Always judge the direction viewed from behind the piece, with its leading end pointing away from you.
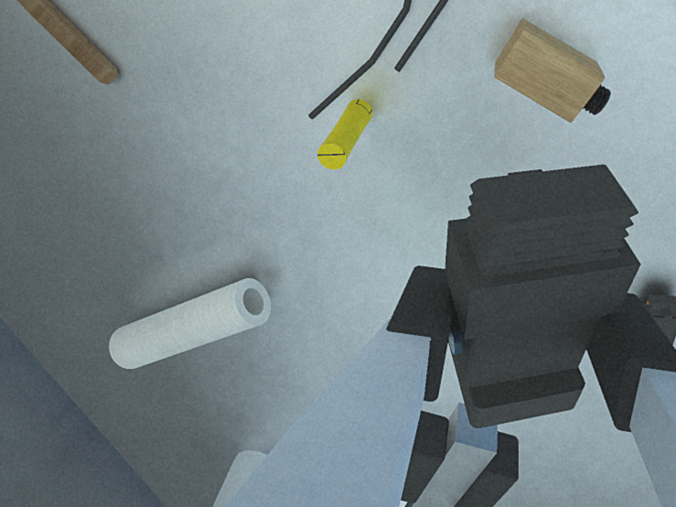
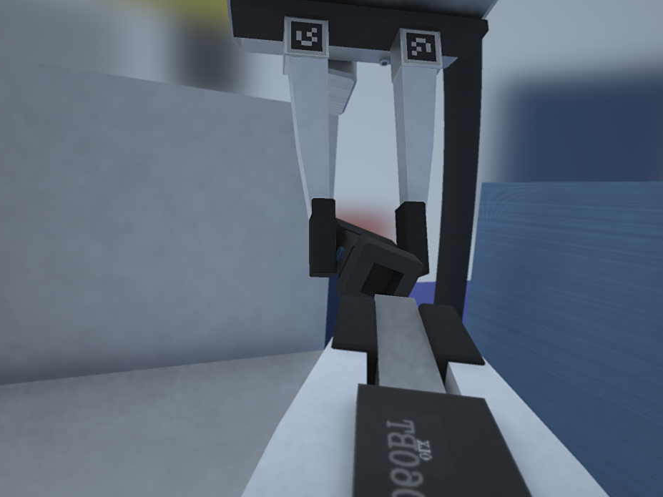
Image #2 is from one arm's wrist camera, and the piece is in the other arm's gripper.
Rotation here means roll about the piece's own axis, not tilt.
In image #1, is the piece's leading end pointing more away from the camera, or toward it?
away
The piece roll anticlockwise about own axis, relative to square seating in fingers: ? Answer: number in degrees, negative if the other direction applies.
20
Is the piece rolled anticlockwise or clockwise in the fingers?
anticlockwise
